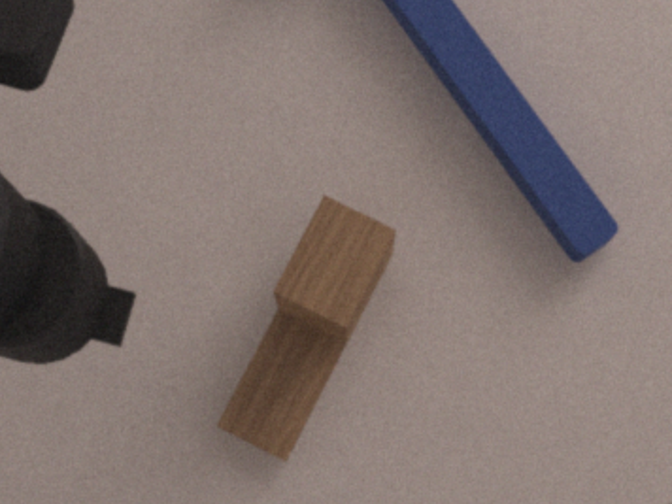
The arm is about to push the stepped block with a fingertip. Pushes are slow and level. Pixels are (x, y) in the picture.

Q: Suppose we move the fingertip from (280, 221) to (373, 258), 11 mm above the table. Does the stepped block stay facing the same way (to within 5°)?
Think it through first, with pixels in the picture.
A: In the picture, it goes mostly right.
The center of mass is at (325, 294). Projected to the push's height, it's at (325, 299).
The push's line passes above the center of mass.
Pushing right, above the center of mass, turns it clockwise.
Answer: No
